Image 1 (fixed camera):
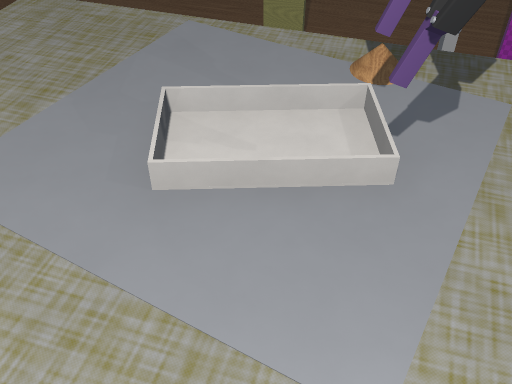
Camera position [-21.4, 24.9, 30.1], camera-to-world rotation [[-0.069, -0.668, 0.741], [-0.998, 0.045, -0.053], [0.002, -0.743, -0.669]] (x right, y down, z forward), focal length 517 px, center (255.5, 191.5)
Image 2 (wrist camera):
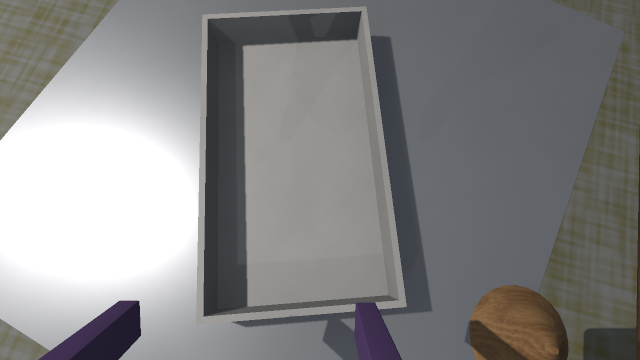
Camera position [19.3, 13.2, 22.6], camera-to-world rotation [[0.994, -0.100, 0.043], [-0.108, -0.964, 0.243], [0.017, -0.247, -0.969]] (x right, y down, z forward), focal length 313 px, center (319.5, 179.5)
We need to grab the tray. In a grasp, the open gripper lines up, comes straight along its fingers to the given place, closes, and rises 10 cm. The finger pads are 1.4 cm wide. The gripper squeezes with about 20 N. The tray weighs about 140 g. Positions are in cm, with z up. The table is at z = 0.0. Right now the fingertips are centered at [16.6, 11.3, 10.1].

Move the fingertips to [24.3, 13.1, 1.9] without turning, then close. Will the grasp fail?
No

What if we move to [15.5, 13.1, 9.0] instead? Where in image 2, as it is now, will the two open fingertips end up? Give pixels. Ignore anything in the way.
[129, 271] and [320, 273]

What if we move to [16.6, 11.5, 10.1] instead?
[140, 312] and [354, 314]

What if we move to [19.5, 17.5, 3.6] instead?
[246, 186] and [373, 188]

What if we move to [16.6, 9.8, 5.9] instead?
[186, 337] and [348, 338]

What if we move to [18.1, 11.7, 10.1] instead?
[180, 303] and [391, 305]

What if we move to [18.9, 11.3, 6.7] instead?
[228, 299] and [392, 301]

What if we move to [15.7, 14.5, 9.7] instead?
[126, 234] and [321, 237]

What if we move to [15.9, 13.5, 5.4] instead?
[175, 258] and [324, 260]
